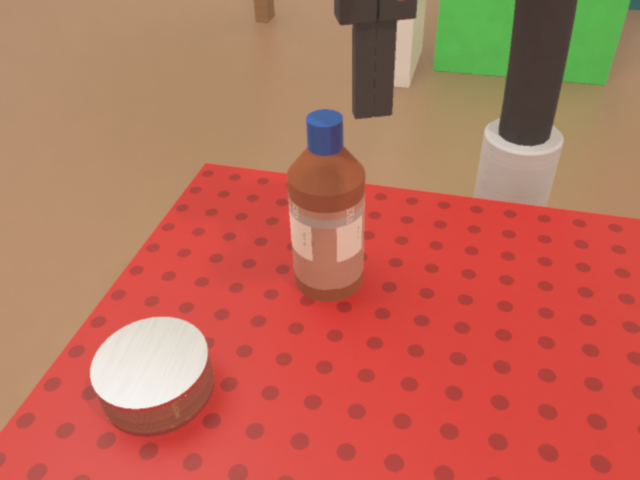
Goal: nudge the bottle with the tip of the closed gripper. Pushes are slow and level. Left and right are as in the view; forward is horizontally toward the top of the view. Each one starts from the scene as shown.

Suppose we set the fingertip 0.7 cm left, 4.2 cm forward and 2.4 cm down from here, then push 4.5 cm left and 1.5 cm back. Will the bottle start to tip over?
Yes

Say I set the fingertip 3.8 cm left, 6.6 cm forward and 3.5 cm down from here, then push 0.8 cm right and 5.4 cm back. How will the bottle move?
It starts to tip over.

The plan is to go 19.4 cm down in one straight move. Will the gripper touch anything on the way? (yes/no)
yes
